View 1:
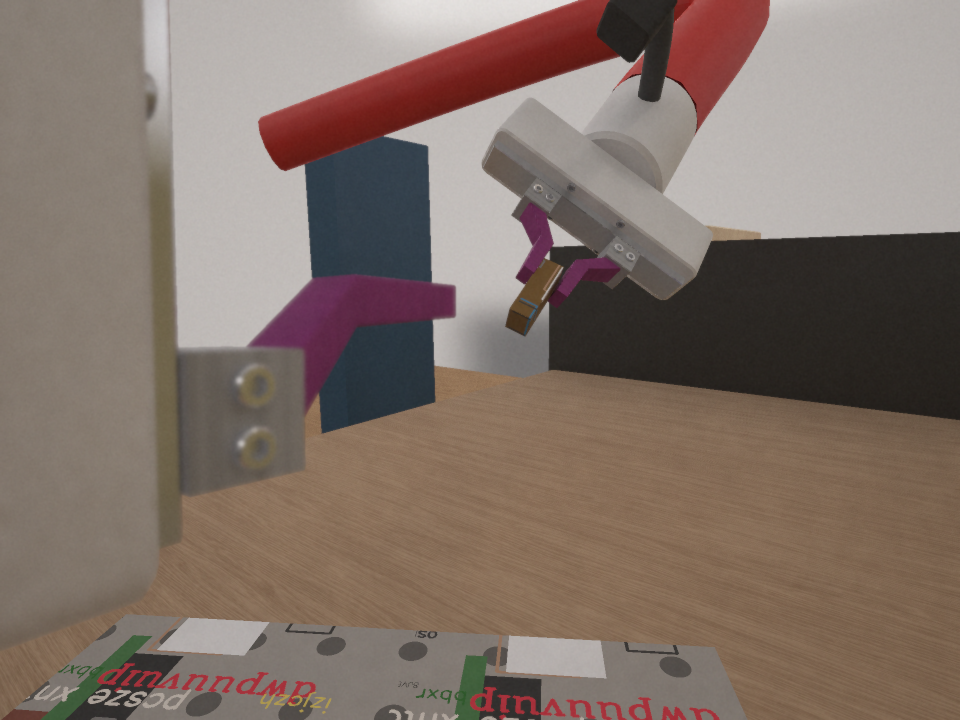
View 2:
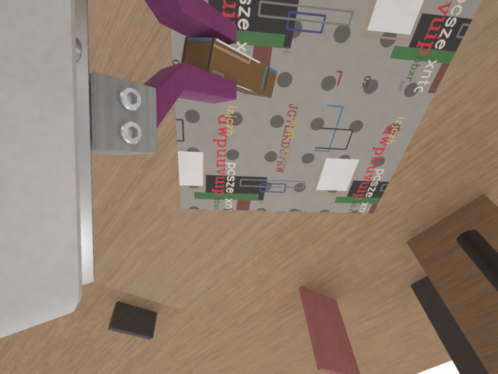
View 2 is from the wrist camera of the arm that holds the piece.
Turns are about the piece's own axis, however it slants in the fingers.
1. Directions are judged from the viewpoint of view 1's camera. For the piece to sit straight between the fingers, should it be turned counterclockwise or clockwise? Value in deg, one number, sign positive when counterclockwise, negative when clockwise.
-16
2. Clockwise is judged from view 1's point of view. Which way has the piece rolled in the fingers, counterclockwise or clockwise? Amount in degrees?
counterclockwise, 16 degrees
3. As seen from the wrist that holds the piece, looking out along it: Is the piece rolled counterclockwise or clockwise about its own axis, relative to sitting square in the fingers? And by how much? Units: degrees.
clockwise, 16 degrees
